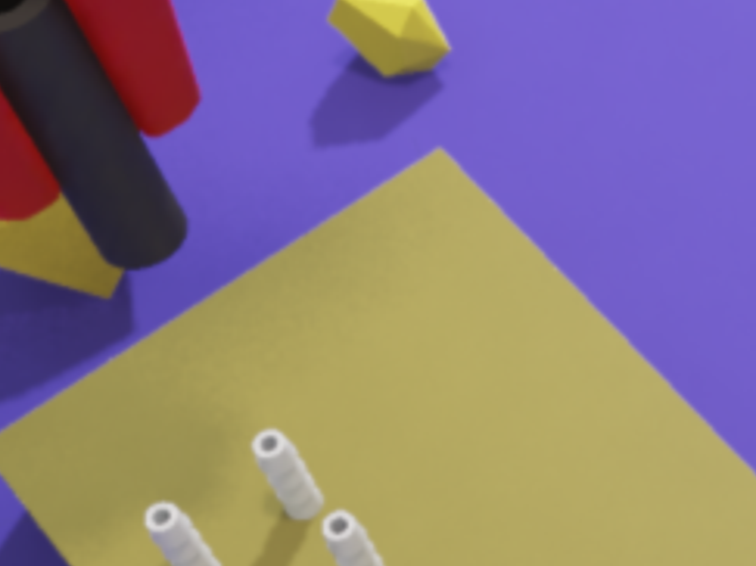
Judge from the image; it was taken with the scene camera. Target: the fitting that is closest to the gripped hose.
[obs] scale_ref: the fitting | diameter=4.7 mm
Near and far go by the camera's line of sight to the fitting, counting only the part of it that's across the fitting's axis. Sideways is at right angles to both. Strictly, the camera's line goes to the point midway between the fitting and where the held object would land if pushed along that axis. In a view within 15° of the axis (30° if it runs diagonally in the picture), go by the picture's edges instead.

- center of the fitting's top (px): [269, 443]
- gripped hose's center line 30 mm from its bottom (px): [22, 32]
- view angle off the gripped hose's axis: 44°
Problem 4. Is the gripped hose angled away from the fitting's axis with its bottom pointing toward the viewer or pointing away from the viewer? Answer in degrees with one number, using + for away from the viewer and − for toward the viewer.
-3
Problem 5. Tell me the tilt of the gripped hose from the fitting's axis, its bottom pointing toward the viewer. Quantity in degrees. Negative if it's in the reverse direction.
3
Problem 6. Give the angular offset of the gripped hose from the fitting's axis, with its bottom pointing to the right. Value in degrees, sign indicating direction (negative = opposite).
0
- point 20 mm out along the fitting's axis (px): [216, 353]
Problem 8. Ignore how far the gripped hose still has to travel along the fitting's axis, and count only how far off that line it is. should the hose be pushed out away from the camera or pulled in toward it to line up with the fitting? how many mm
pulled in toward the camera, 2.2 mm
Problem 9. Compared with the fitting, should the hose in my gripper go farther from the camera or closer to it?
It should go closer to the camera.
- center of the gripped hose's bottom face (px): [143, 235]
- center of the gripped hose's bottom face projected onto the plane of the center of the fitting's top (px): [259, 431]
